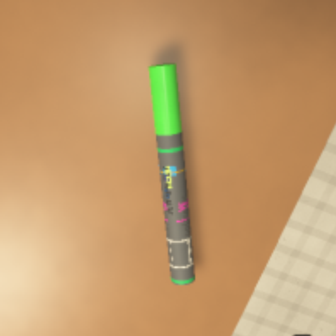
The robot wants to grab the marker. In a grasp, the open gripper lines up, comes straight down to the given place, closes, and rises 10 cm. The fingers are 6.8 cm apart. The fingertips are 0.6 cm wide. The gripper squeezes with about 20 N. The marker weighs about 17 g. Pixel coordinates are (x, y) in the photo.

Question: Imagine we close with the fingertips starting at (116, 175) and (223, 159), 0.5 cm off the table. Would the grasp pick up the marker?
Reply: Yes
